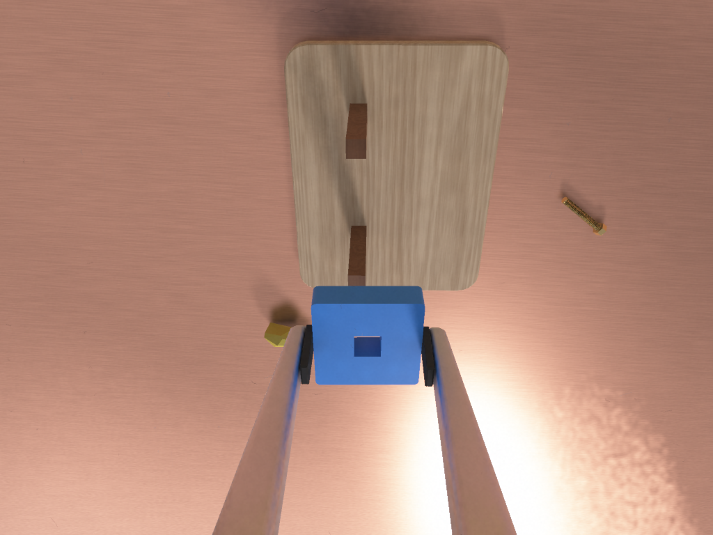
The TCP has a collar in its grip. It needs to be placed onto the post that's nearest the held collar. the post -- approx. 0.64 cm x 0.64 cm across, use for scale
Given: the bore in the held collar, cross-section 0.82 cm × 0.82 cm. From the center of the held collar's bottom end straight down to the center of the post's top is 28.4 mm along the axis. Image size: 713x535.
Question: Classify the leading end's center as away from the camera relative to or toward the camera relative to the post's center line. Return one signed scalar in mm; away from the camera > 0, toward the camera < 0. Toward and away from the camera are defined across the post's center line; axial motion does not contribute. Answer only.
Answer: -3

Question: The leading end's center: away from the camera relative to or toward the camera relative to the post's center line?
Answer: toward

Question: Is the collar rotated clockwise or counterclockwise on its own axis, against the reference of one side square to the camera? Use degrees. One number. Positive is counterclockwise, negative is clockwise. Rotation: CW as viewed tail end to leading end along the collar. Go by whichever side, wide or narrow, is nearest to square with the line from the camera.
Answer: -2

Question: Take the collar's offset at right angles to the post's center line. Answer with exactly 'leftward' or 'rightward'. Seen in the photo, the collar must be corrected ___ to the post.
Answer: leftward

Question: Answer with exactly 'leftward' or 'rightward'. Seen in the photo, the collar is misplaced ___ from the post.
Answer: rightward

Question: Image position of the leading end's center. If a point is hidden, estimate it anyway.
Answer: (367, 327)

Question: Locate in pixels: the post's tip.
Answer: (356, 282)

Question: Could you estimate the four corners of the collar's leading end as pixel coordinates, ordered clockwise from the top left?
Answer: (312, 285), (422, 285), (415, 365), (317, 365)

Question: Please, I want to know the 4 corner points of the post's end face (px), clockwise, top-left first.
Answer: (347, 275), (365, 275), (365, 289), (348, 289)

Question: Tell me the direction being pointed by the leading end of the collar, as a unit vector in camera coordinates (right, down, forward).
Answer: [0.00, -0.56, 0.83]

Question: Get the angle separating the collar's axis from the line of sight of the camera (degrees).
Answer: 40

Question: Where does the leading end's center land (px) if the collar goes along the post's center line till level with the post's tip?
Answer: (367, 276)

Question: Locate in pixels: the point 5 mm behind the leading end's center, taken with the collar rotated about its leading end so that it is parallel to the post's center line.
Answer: (367, 338)

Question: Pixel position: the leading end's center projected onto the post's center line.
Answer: (354, 334)
